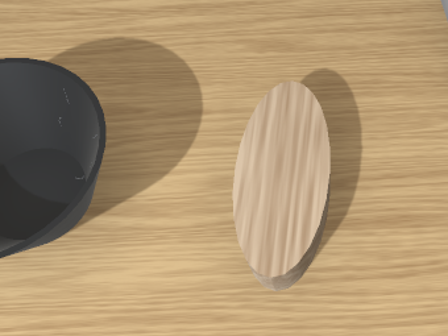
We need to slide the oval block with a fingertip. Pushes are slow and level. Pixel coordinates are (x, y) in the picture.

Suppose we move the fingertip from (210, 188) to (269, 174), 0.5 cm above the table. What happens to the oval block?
It slides, and turns clockwise by about 15° (seen from above).
